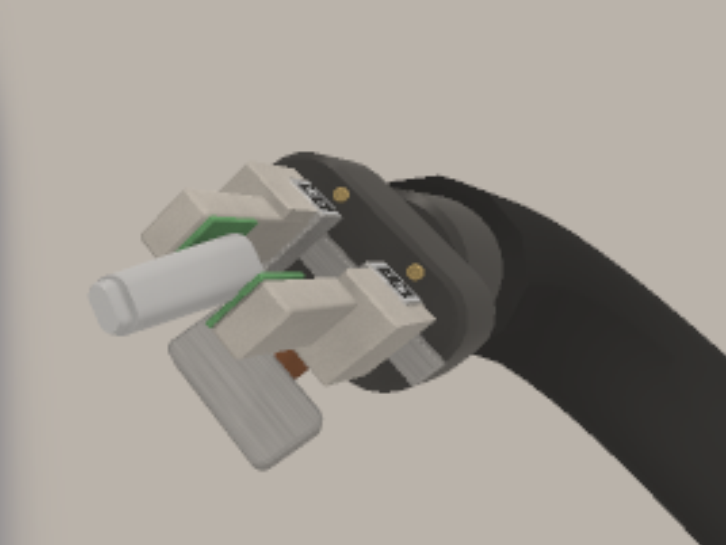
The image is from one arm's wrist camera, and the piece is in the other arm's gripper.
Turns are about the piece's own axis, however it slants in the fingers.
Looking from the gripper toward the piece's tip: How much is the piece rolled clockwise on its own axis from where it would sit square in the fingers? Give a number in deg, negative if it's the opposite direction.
-19
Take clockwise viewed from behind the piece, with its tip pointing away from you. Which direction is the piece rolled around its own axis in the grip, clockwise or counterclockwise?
counterclockwise
